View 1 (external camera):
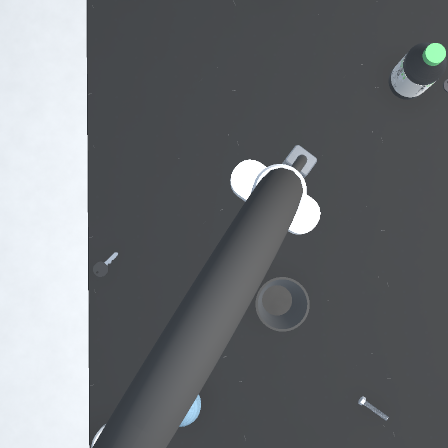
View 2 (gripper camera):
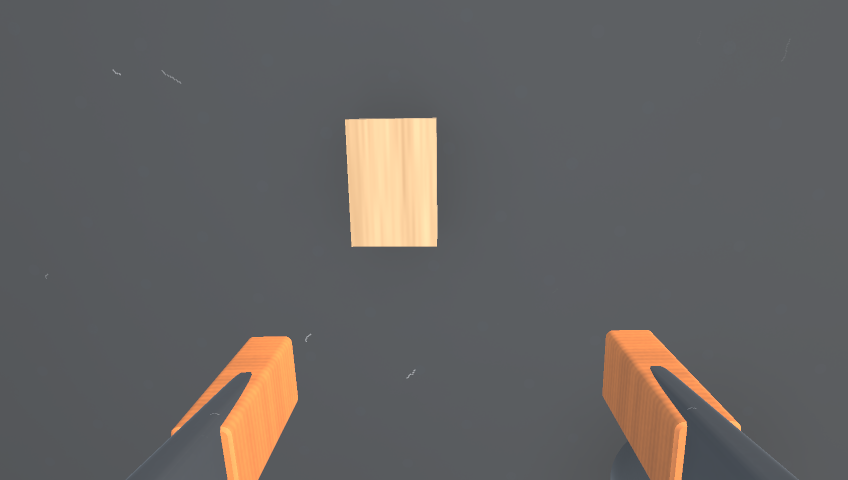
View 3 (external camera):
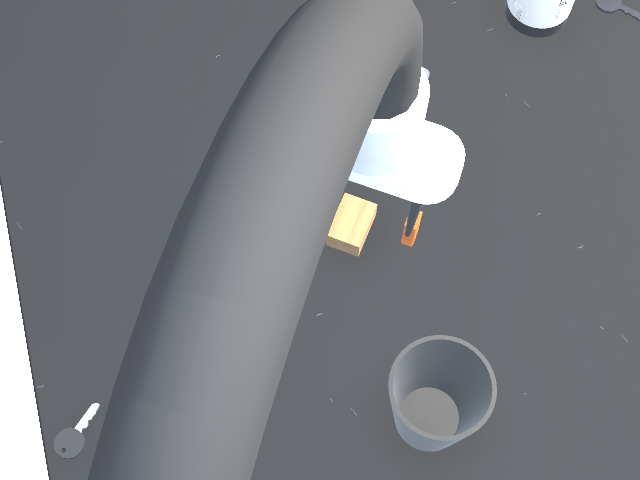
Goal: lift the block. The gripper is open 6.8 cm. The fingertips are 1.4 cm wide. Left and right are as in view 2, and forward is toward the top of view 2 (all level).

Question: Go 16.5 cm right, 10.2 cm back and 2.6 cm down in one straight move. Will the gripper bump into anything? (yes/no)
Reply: yes
